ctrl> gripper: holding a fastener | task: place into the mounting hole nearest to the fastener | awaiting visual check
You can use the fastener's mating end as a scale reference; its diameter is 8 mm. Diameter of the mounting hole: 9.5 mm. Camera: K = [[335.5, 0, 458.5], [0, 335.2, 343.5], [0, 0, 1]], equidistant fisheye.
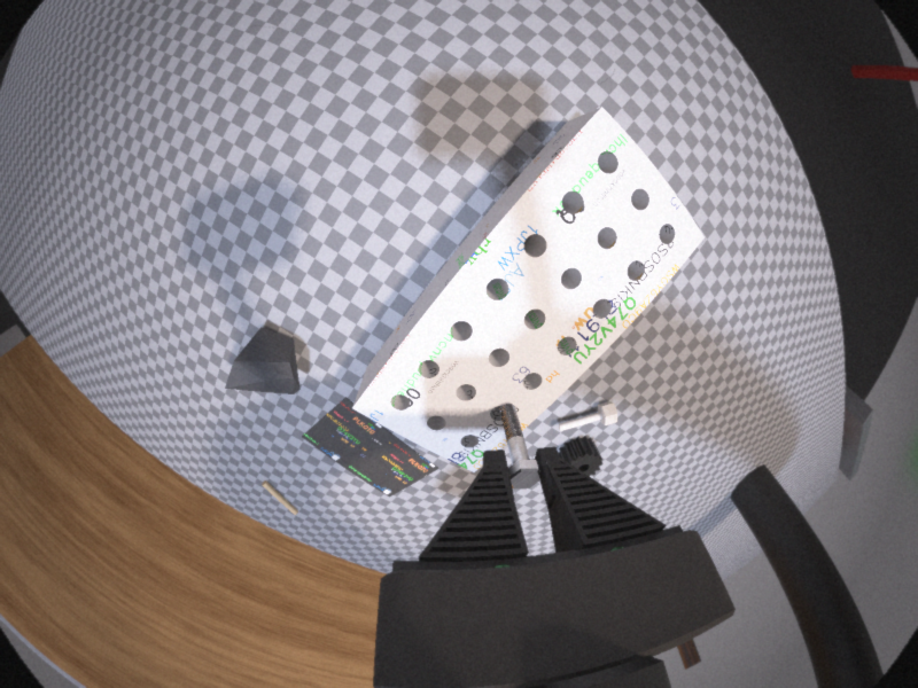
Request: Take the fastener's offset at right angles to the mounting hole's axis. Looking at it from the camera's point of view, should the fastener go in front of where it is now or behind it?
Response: behind
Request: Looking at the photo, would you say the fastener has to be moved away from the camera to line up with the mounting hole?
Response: Yes
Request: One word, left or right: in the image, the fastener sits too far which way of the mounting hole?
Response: right
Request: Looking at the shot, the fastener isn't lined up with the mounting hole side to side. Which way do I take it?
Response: Left
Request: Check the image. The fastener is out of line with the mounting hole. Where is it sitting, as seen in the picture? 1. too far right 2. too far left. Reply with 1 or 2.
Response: 1
